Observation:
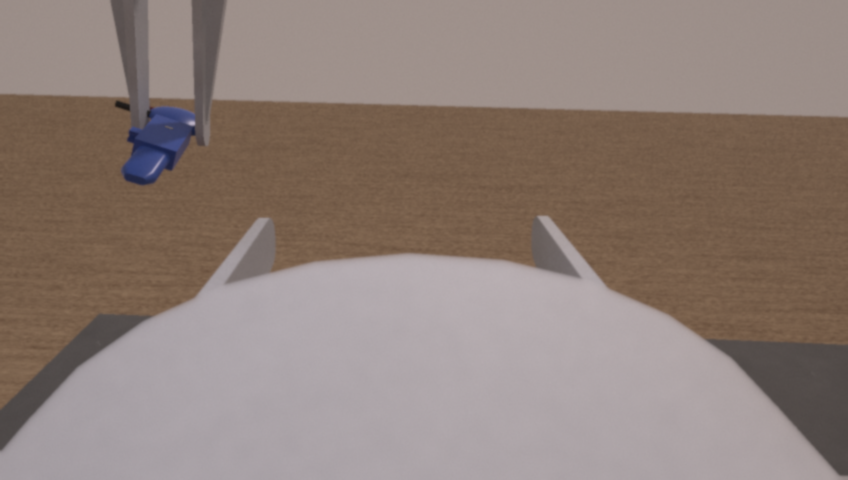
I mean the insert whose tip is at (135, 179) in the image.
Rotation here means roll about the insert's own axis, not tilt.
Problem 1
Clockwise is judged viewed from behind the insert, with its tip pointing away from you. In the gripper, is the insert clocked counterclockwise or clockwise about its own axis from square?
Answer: counterclockwise
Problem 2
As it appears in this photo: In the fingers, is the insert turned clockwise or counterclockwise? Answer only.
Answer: clockwise
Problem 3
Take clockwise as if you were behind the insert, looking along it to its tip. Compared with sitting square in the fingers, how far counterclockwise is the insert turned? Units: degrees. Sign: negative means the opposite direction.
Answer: 17.3
